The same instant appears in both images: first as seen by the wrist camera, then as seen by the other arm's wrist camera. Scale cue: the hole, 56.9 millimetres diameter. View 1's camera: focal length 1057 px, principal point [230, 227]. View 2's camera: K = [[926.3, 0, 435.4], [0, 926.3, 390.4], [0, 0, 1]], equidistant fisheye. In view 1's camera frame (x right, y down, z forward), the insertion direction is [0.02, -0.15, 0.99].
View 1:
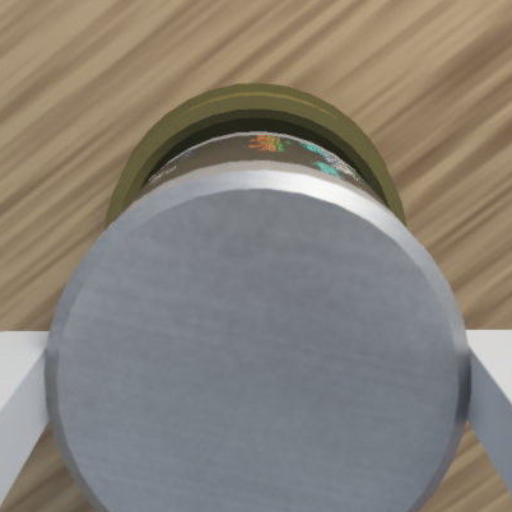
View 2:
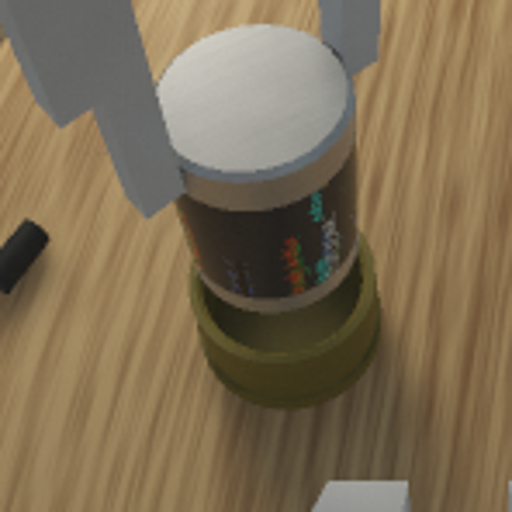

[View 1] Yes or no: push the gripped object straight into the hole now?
Yes. It's lined up and straight, so push it straight in.

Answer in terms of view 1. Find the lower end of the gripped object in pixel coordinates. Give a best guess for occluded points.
[256, 270]

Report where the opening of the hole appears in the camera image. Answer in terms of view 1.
[255, 248]

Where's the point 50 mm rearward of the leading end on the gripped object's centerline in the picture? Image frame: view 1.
[256, 337]

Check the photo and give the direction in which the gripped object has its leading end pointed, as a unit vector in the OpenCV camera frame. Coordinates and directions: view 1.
[0.02, -0.16, 0.99]

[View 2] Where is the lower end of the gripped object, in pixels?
[275, 241]

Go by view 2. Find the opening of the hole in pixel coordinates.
[281, 276]

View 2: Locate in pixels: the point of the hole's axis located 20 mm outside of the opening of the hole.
[275, 247]

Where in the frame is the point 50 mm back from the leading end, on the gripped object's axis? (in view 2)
[259, 149]

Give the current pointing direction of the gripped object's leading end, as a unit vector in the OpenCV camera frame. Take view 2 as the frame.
[-0.06, 0.38, 0.92]

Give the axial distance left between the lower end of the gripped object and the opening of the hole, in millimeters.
23.7 mm

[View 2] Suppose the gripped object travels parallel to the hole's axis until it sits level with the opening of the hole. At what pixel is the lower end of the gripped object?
[282, 276]

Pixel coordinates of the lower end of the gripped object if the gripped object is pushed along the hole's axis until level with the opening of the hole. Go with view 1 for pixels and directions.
[256, 249]
